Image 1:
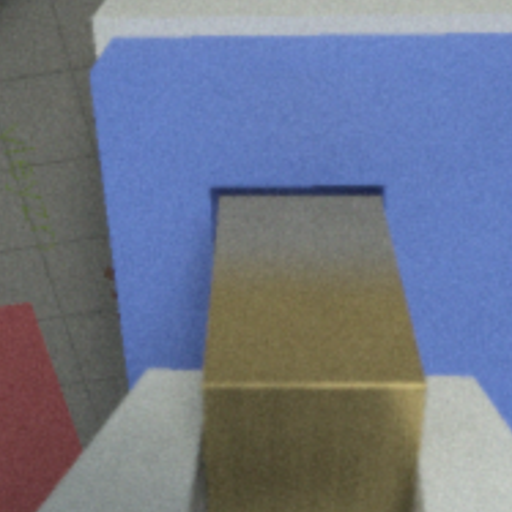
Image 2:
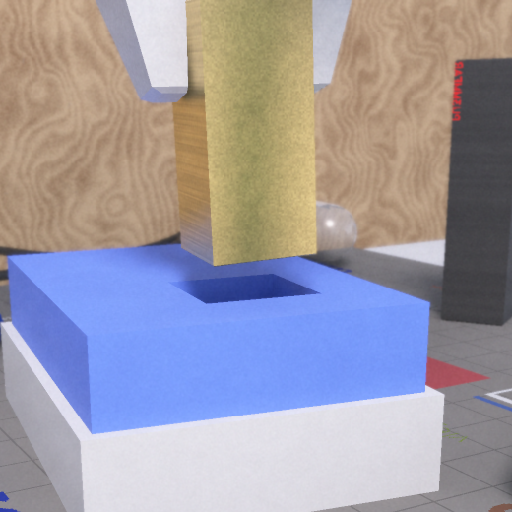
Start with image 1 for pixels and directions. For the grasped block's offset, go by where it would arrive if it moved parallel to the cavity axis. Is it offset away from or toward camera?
Toward
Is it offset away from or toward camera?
Toward
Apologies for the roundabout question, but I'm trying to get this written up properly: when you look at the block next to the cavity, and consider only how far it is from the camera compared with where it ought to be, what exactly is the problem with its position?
It's too close to the camera
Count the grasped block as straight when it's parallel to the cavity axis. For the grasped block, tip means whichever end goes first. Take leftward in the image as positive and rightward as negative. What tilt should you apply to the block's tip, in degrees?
-3°
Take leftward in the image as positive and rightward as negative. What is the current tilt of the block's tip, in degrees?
3°
